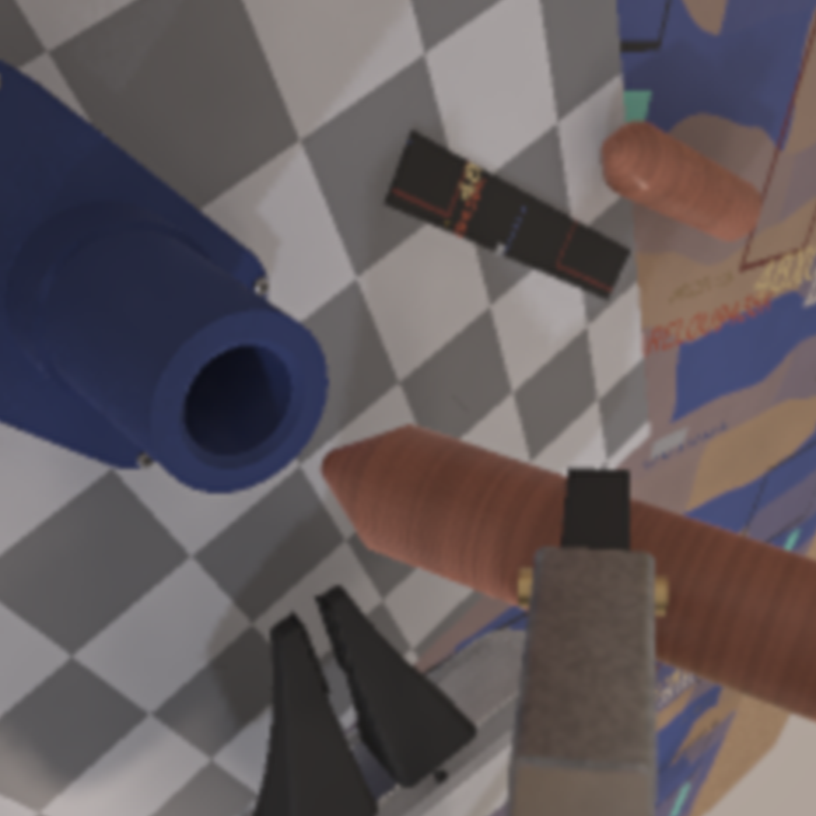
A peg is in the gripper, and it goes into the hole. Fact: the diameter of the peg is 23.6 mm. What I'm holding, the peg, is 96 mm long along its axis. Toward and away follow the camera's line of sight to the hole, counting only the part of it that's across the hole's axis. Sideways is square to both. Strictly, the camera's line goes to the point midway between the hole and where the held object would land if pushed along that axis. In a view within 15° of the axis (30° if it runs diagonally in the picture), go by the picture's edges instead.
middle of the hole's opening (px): (245, 406)
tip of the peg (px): (330, 464)
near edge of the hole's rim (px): (205, 375)
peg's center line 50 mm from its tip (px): (576, 554)
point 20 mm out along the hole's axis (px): (306, 453)
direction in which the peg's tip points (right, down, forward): [-0.90, -0.34, 0.29]
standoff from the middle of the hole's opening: 26.6 mm
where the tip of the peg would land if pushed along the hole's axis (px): (248, 400)
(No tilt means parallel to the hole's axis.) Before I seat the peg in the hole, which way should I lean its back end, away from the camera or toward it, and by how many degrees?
Toward the camera, by 8.2 degrees.
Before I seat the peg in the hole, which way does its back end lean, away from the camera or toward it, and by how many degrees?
Away from the camera, by 8.2 degrees.
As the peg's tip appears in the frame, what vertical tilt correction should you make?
Tip tilted up
